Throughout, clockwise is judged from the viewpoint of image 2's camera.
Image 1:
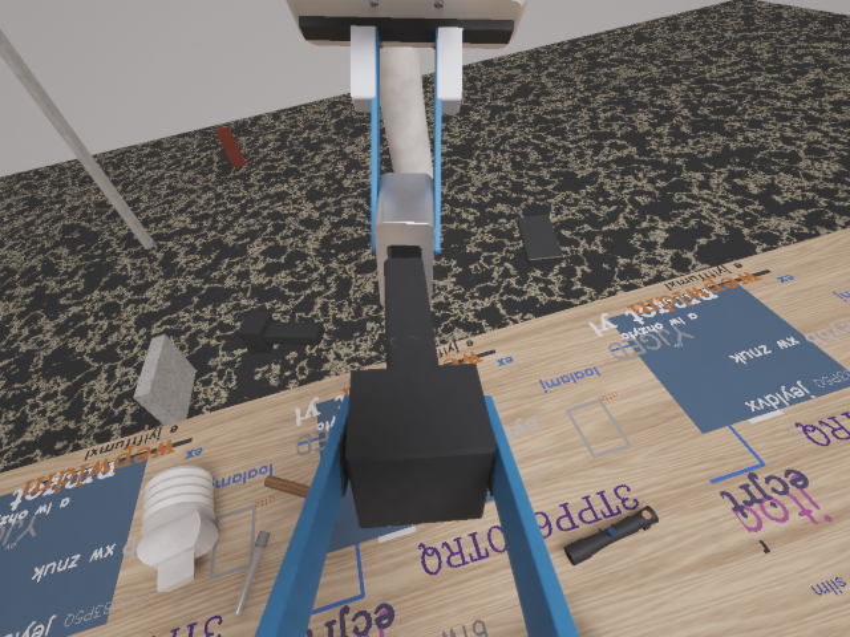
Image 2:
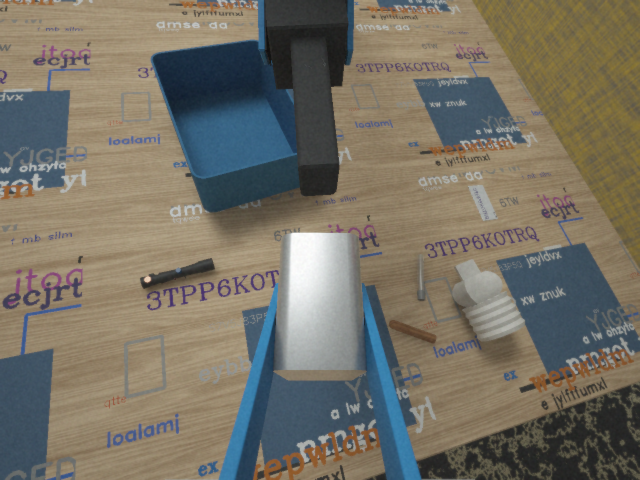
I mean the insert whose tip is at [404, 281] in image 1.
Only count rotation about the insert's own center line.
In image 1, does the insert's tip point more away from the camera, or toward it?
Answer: Away
